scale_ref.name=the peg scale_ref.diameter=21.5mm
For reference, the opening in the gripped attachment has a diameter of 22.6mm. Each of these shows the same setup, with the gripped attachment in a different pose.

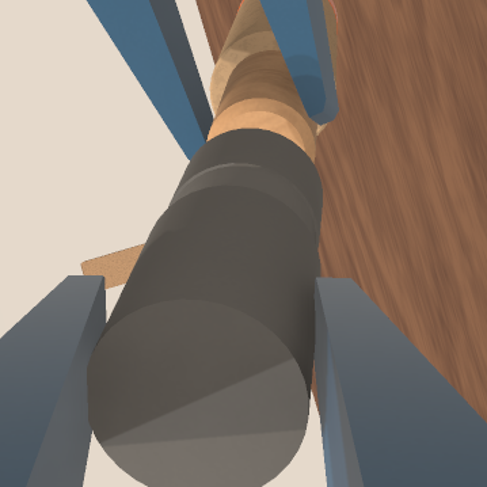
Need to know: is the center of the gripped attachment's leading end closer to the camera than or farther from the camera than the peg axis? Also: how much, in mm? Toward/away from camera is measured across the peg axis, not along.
Farther, 2 mm

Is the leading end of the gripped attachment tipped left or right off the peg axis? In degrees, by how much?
Right, 1.4 degrees
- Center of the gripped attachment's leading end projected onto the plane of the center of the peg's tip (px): [258, 162]
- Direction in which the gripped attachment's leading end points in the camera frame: [0.13, -0.29, 0.95]

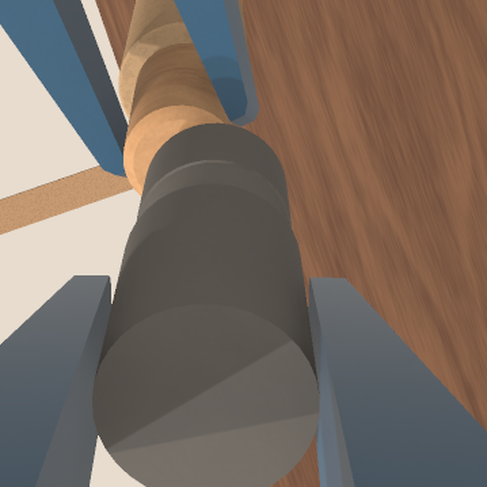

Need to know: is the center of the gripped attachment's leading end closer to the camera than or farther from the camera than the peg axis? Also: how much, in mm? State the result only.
Farther, 3 mm

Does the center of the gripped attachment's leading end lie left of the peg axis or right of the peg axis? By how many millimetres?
Right, 6 mm

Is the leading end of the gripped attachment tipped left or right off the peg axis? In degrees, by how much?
Right, 1.5 degrees
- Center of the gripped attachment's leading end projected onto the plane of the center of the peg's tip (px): [215, 178]
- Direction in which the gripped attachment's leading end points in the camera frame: [0.02, -0.31, 0.95]

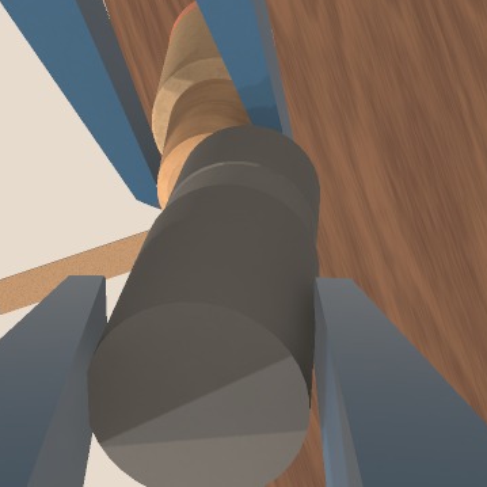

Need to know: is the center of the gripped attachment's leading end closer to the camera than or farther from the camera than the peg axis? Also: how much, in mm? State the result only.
Closer, 1 mm

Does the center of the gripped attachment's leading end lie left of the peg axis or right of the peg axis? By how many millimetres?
Right, 6 mm

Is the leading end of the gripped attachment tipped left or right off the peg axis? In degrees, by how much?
Right, 6.0 degrees
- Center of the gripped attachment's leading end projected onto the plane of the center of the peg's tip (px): [248, 188]
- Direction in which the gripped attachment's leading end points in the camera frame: [0.12, -0.30, 0.95]

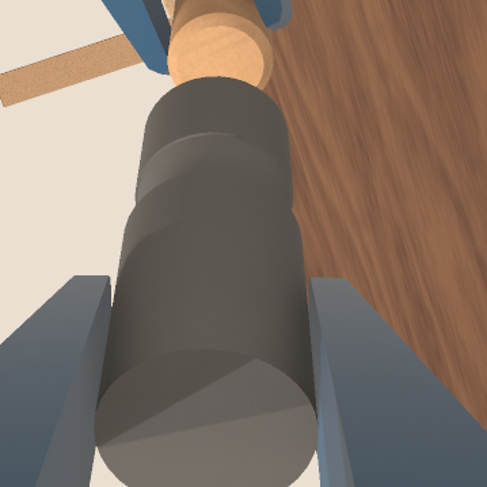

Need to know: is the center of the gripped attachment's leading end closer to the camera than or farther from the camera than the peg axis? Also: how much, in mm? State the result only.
0 mm

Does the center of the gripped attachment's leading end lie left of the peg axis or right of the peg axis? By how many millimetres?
0 mm

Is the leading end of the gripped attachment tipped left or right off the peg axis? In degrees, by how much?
0.0 degrees
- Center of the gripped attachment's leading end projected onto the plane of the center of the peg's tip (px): [218, 65]
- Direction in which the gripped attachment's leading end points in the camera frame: [0.02, -0.50, 0.87]

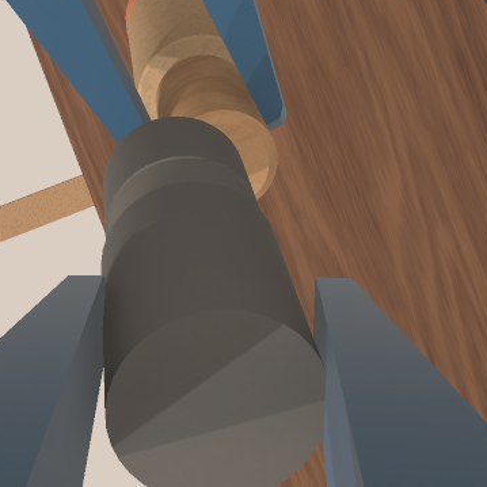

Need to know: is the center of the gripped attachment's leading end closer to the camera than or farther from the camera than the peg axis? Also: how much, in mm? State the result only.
Closer, 4 mm

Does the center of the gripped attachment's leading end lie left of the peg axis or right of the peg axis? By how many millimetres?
Left, 10 mm

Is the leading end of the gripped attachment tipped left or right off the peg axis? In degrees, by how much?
0.0 degrees
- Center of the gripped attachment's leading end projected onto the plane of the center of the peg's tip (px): [170, 159]
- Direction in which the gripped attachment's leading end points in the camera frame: [-0.11, -0.34, 0.94]

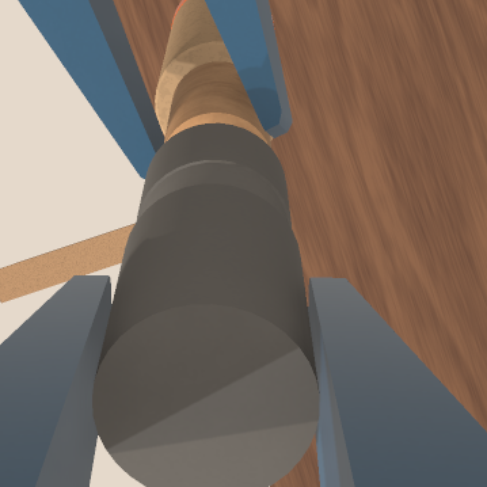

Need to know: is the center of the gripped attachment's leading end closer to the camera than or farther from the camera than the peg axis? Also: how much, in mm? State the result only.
0 mm

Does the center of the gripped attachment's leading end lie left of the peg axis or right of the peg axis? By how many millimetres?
0 mm

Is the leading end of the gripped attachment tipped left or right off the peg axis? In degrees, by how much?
0.0 degrees
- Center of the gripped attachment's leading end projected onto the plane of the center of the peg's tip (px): [216, 169]
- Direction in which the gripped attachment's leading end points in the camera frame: [0.02, -0.31, 0.95]
